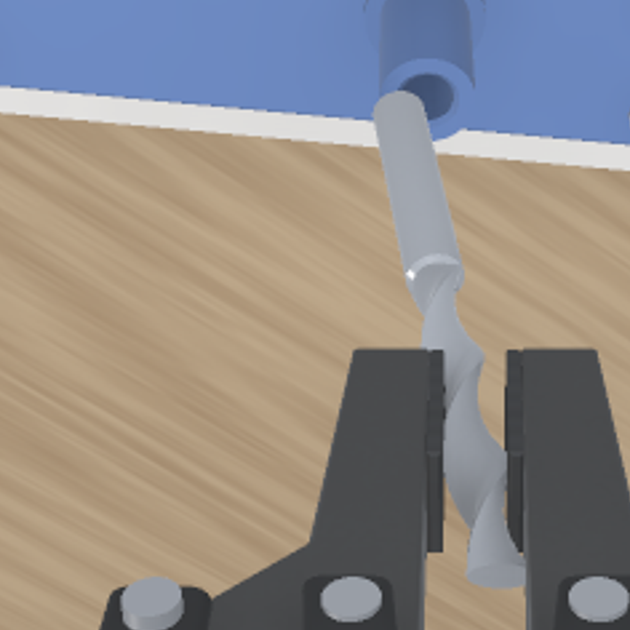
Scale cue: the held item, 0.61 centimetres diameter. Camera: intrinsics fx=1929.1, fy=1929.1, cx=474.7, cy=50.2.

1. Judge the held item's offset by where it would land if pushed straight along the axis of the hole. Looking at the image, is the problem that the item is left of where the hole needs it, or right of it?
It's left of it.
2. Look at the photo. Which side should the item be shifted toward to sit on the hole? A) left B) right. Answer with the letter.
B
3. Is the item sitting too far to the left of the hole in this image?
Yes
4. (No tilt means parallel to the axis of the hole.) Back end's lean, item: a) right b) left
a
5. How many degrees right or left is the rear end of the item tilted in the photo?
7° right.
